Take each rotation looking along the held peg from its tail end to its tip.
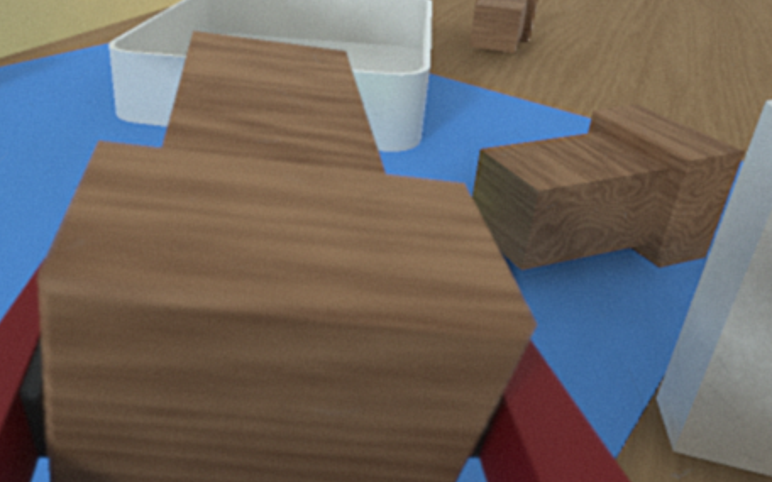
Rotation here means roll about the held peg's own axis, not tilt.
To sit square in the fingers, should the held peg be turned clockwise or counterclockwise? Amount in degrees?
counterclockwise, 7.9°
